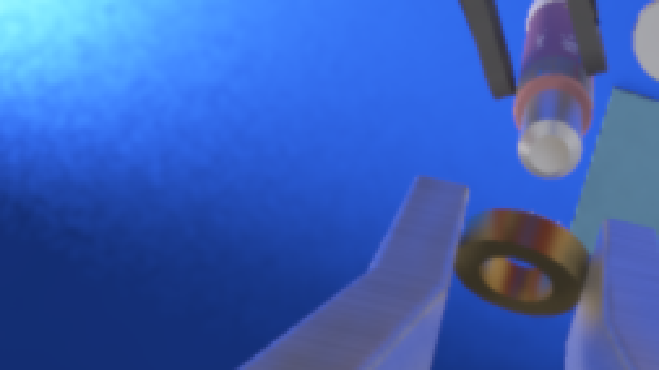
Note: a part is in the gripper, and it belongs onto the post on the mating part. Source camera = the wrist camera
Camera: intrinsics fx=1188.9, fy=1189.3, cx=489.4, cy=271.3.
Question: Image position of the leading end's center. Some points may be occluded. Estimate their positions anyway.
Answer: (526, 247)
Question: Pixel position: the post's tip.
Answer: (549, 154)
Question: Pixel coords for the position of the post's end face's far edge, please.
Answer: (547, 172)
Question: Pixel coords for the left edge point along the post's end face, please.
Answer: (529, 152)
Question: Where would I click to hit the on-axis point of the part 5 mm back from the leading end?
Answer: (517, 274)
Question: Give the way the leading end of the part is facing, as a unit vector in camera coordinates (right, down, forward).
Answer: [0.29, -0.82, 0.50]
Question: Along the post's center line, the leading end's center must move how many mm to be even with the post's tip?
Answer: 14.2 mm
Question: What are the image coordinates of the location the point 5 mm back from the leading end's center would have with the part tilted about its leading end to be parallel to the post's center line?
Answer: (525, 263)
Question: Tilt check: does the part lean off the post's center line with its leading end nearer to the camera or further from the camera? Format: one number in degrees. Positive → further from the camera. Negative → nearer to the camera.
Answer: -30
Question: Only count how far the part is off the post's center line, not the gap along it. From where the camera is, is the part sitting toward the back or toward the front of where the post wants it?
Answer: back
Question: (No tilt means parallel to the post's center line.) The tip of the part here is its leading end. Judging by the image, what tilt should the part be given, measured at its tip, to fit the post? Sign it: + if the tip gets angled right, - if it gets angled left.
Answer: -11°
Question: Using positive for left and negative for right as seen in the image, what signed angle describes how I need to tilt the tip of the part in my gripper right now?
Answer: 11°
